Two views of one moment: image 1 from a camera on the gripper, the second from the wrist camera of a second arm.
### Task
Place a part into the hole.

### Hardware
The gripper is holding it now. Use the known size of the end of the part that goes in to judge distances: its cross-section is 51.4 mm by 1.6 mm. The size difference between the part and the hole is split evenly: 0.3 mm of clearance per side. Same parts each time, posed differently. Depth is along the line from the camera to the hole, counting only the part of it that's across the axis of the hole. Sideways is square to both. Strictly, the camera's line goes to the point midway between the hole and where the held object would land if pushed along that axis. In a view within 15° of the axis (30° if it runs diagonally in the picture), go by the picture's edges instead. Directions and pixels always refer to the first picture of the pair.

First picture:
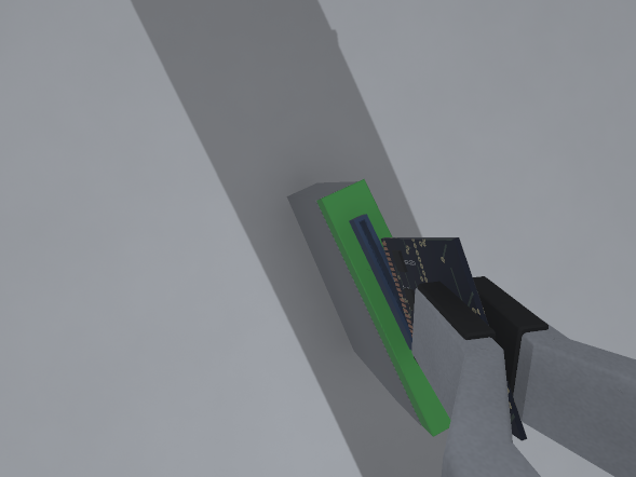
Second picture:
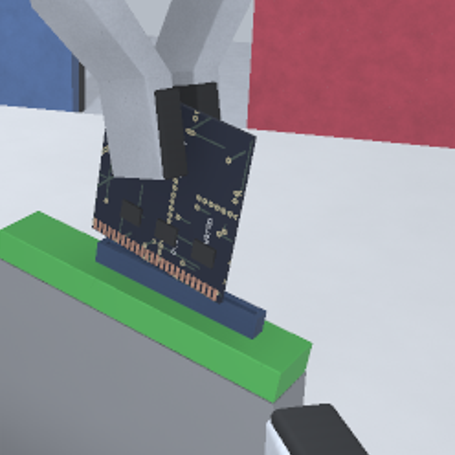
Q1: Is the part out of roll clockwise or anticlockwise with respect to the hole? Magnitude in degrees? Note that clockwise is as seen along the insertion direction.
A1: 8.3° clockwise
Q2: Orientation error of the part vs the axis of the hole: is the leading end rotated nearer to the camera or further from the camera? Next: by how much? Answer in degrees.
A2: 0.2° nearer
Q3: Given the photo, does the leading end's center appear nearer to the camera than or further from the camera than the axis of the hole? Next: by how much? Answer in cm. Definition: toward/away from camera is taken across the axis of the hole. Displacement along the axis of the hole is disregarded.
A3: 0.63 cm further
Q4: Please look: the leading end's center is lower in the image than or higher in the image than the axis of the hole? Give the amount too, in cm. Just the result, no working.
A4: 0.59 cm lower
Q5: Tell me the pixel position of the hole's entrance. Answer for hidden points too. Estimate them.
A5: [391, 282]
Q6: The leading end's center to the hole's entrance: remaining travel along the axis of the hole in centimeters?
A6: 0.02 cm

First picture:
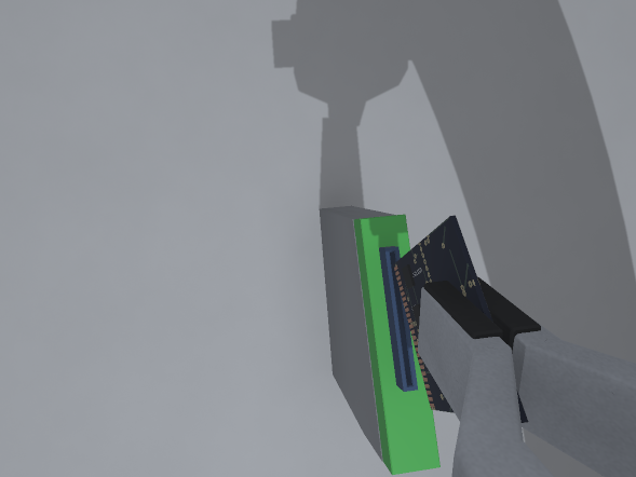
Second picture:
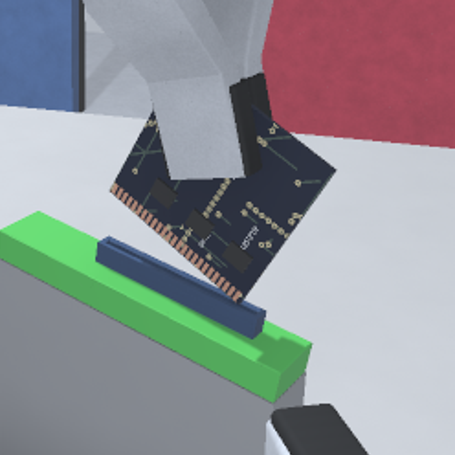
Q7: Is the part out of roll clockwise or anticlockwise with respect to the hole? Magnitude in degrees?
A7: 0.0°
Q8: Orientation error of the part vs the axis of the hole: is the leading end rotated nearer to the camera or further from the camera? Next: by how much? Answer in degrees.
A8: 11.2° further
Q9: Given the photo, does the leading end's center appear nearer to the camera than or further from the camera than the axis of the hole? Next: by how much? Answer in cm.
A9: 0.20 cm further
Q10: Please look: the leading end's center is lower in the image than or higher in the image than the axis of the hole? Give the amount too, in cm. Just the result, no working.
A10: 0.28 cm lower
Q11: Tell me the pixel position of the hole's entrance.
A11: [401, 317]
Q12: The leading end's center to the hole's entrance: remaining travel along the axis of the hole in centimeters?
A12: 0.86 cm

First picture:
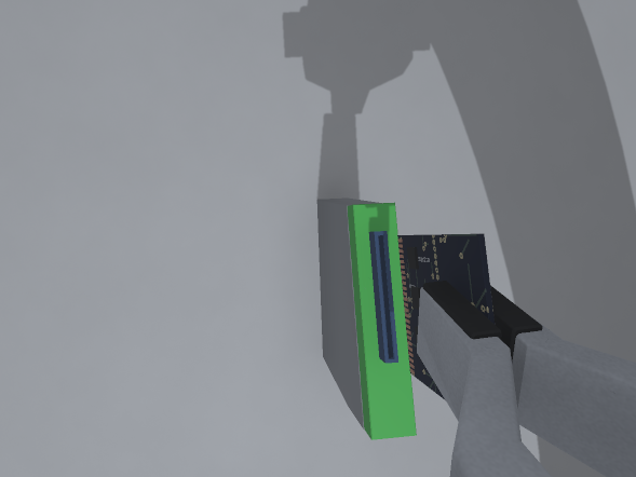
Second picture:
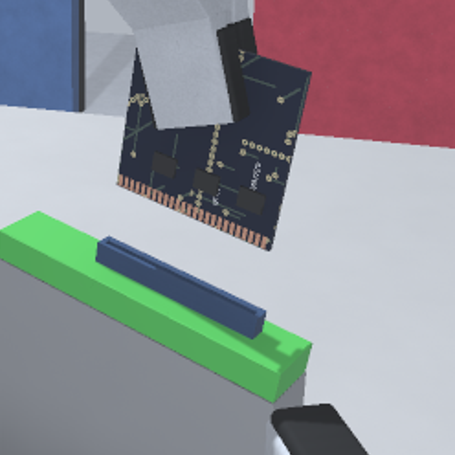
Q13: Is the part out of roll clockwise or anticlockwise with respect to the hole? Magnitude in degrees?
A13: 0.0°
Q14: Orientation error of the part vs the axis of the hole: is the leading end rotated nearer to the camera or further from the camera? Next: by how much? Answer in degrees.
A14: 0.0°
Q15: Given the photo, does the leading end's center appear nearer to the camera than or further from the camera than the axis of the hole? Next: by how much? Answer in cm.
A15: 0.02 cm nearer
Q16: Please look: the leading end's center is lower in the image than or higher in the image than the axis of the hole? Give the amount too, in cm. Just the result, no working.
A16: 0.01 cm higher
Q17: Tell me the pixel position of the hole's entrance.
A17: [386, 295]
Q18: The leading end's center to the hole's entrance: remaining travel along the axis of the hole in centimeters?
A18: 1.99 cm
